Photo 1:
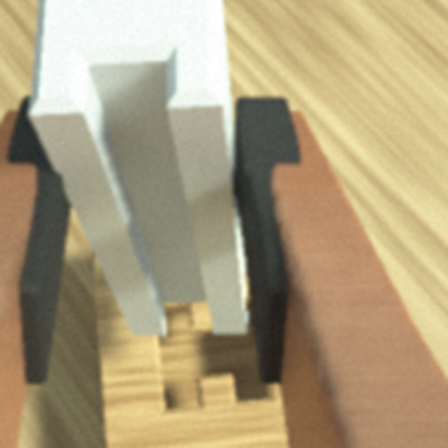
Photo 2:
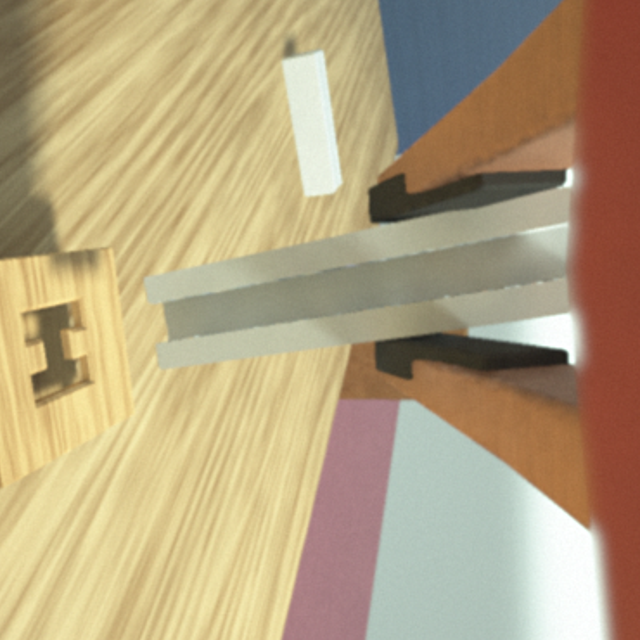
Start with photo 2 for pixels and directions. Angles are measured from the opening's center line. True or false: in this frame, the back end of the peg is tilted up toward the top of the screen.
True
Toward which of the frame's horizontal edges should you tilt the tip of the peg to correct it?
Toward the top edge
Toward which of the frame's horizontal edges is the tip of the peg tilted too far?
Toward the bottom edge
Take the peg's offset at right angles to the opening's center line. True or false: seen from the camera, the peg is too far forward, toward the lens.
False
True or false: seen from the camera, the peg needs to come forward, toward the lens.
True
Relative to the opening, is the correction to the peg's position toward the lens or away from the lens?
Toward the lens
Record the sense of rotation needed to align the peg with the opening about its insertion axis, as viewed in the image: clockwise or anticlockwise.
anticlockwise
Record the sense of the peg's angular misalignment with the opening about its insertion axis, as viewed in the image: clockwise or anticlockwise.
clockwise
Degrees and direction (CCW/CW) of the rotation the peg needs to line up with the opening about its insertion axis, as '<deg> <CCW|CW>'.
5.8 CCW
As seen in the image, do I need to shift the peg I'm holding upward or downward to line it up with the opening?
downward
